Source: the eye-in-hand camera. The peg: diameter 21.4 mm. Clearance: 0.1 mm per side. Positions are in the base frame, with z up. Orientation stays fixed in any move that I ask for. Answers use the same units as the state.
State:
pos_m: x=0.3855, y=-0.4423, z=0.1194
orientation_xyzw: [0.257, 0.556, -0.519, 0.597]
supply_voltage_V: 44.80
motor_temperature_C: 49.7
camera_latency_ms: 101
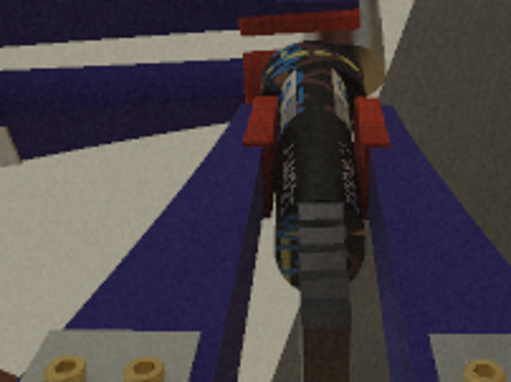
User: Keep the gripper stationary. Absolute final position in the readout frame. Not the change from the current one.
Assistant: x=0.3855, y=-0.4423, z=0.1194
